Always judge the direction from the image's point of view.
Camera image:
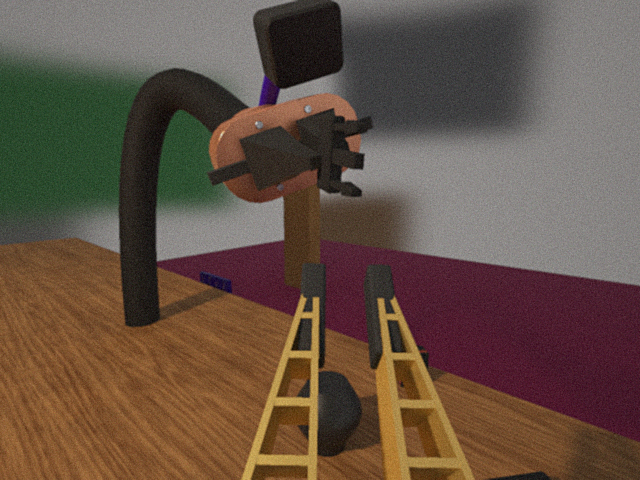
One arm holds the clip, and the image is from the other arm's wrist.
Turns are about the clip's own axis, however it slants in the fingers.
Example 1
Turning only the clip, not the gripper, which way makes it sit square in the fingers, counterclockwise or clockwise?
Counterclockwise
